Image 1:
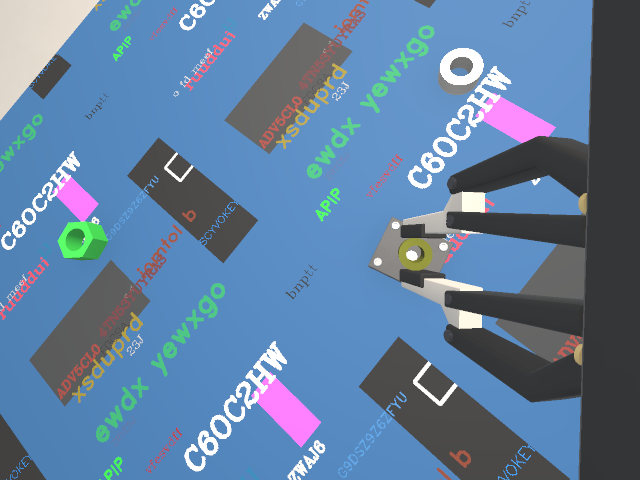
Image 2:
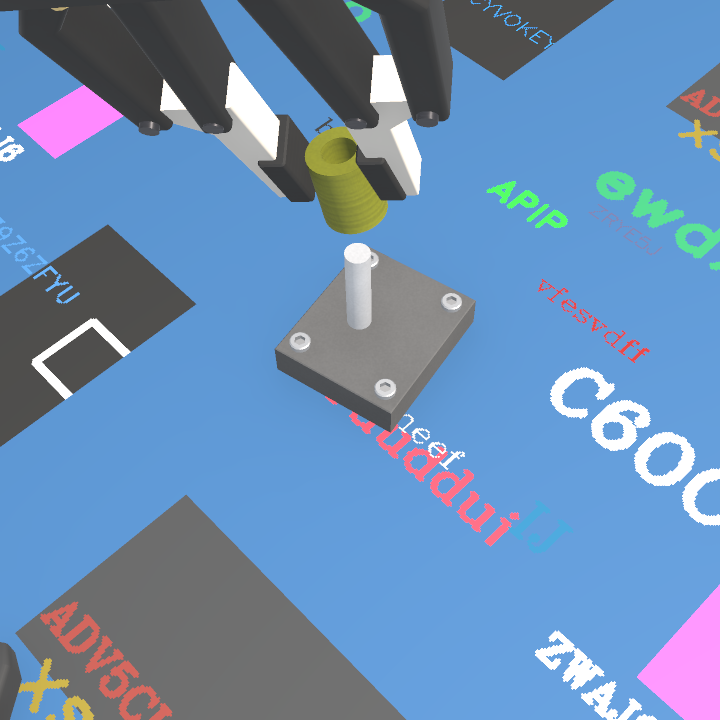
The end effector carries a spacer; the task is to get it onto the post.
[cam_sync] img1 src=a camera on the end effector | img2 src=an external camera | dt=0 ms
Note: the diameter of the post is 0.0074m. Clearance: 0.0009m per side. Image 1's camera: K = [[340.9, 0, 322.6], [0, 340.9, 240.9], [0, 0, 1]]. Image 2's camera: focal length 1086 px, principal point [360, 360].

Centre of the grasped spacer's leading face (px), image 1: [413, 252]
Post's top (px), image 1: [411, 256]
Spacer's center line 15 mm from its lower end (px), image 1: [414, 253]
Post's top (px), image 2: [357, 253]
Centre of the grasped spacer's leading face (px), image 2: [356, 210]
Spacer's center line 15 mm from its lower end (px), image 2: [344, 170]
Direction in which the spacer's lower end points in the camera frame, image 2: [0.20, 0.57, 0.80]
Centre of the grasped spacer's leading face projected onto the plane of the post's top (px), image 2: [357, 253]
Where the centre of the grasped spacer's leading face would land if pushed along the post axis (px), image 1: [411, 256]
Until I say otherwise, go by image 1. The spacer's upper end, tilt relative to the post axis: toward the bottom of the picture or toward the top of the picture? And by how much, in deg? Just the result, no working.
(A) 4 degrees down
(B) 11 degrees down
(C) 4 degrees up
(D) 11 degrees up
B
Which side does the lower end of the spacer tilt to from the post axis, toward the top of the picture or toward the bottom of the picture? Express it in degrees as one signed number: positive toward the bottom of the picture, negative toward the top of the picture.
-11
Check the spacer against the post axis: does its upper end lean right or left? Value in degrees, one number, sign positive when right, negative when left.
-1
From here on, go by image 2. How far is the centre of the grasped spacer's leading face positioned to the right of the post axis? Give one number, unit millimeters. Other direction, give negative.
0.0
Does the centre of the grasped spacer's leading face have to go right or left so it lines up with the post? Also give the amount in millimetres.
0.0 mm
